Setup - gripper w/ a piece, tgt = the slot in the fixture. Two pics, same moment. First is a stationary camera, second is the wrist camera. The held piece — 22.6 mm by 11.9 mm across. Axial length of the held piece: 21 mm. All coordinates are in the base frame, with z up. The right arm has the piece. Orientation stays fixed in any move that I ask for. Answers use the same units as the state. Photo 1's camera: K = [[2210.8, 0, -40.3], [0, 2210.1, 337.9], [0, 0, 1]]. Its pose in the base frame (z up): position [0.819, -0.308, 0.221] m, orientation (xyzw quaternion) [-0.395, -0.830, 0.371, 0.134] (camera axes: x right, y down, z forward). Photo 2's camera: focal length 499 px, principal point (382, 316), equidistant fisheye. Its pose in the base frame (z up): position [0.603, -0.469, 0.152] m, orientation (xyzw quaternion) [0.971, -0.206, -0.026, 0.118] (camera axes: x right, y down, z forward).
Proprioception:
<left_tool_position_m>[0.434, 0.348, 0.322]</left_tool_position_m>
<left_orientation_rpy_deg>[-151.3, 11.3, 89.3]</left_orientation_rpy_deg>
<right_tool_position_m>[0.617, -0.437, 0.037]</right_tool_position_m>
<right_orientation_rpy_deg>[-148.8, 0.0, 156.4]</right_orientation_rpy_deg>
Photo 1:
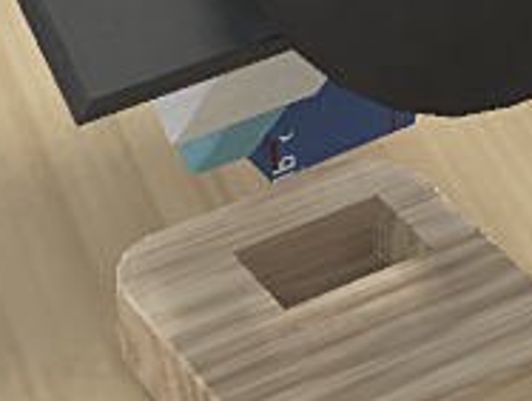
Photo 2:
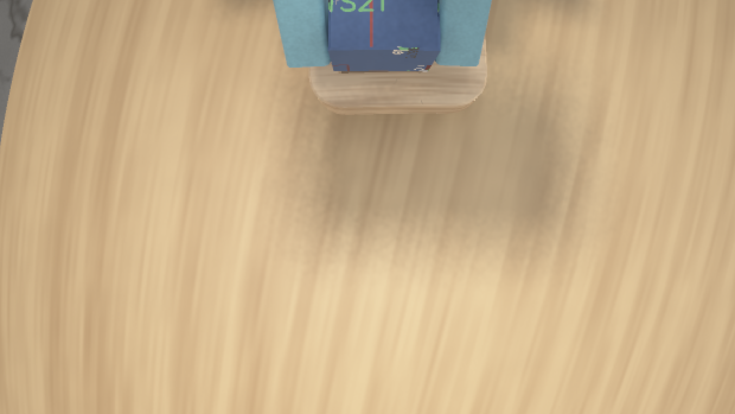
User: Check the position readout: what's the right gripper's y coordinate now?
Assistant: -0.437 m
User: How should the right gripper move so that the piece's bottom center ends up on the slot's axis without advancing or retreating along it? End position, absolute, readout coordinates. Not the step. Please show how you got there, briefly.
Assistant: Now at [0.617, -0.437, 0.037]
Move by [0.002, 0.004, 0.000]
x: 0.617 + 0.002 = 0.619
y: -0.437 + 0.004 = -0.433
z: 0.037 + 0.000 = 0.037
Answer: [0.619, -0.433, 0.037]
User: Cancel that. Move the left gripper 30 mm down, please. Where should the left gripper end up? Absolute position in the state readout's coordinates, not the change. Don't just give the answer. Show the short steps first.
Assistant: Now at [0.434, 0.348, 0.322]
Move by [0.000, 0.000, -0.030]
x: 0.434 + 0.000 = 0.434
y: 0.348 + 0.000 = 0.348
z: 0.322 - 0.030 = 0.292
Answer: [0.434, 0.348, 0.292]
